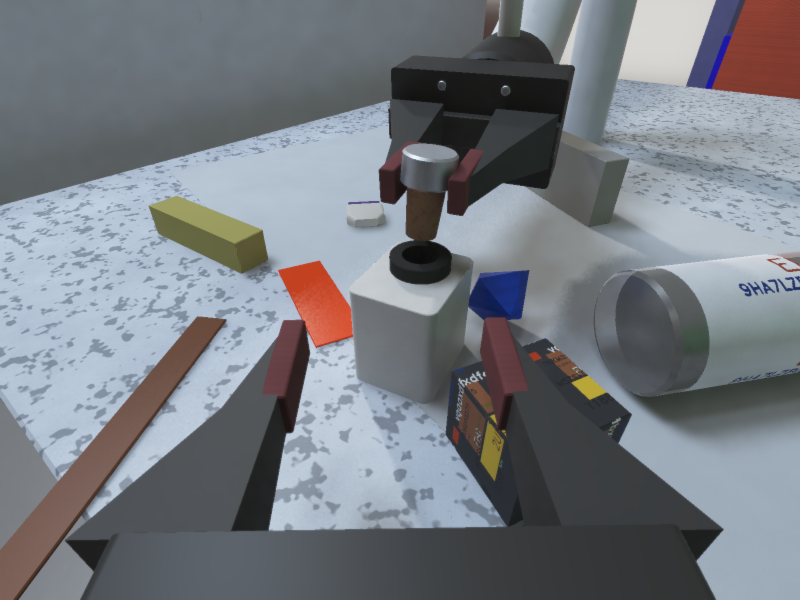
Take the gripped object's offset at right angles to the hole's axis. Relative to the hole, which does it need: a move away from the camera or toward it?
toward
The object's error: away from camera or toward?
Away from the camera.
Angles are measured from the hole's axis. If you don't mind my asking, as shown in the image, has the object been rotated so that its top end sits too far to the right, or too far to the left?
Its top end sits 5° too far to the right.
